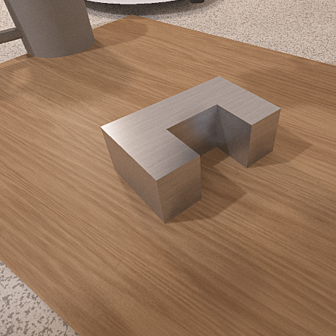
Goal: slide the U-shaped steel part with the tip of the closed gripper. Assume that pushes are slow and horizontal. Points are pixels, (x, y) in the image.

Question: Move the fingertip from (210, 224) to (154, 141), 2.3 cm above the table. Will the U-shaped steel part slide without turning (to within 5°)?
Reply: No.
